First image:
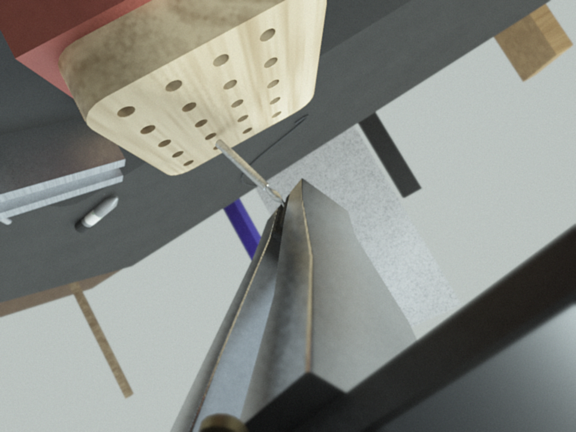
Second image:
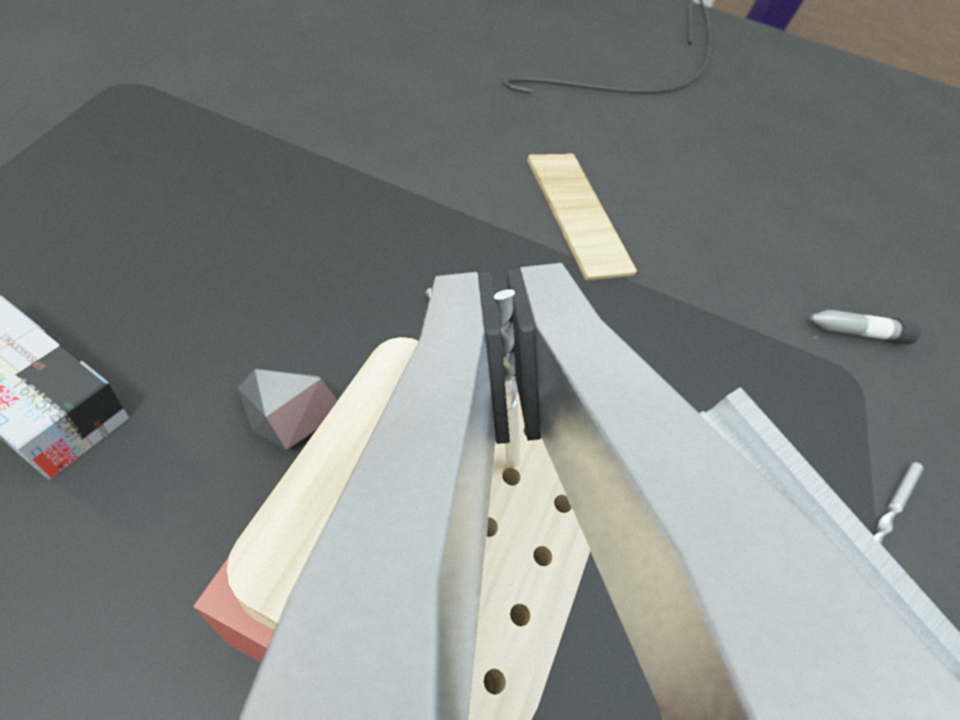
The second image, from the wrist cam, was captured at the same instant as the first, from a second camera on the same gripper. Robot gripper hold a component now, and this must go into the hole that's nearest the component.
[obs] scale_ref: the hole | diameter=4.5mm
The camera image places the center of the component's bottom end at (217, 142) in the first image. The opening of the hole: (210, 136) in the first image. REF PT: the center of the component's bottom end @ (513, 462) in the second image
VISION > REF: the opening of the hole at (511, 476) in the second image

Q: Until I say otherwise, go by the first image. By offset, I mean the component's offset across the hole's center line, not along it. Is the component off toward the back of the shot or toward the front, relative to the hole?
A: Toward the back

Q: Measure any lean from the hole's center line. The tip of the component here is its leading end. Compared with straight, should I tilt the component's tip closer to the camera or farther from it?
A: Closer to the camera.

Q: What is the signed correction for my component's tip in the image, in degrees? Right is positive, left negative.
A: 16.9°

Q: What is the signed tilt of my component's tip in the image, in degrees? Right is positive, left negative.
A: -16.9°
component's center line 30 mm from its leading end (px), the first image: (276, 196)
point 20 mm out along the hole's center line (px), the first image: (236, 183)
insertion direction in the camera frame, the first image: [-0.49, -0.87, 0.08]
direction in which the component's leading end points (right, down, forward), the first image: [-0.72, -0.68, 0.11]
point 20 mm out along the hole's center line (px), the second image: (536, 440)
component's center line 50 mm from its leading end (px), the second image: (505, 320)
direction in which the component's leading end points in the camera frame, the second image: [0.07, 0.61, 0.79]
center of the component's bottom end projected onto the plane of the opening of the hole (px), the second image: (510, 466)
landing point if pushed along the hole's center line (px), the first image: (214, 136)

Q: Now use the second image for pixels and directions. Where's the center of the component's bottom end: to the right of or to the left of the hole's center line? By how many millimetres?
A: 0 mm

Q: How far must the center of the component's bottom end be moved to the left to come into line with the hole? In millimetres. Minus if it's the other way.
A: 0
